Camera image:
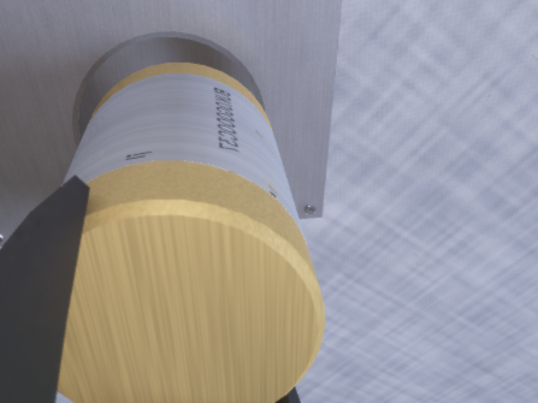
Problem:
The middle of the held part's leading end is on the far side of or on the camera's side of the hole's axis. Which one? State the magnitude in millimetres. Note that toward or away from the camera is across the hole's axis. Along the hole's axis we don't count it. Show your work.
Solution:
Leading end at [179, 158], hole at [169, 132]
Gap along the axis ≈ 16.8 mm
Pushed straight in, it lands at [178, 135]
Its miss has a component of 3.5 px away from the camera
Scale that way ≈ 2.49 px/mm
Offset = 3.5 / 2.49 = 1.4 mm
Answer: far side, 1.4 mm

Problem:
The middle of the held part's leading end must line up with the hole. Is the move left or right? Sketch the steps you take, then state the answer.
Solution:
Leading end at [179, 158], hole at [169, 132]
Gap along the axis ≈ 16.8 mm
Pushed straight in, it lands at [178, 135]
Its miss has a component of 9.9 px right
Scale that way ≈ 2.71 px/mm
Offset = 9.9 / 2.71 = 3.7 mm
Answer: left

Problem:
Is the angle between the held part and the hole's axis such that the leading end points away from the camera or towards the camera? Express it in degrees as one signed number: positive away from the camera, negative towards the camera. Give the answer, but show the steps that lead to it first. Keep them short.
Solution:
If it were straight, the held part would be seen about 30° from end-on
It's seen about 24° from end-on
Its back end leans 30 - 24 = 6° towards the camera, so its leading end points away from the camera
Answer: 6
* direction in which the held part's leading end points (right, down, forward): [0.03, -0.60, 0.80]
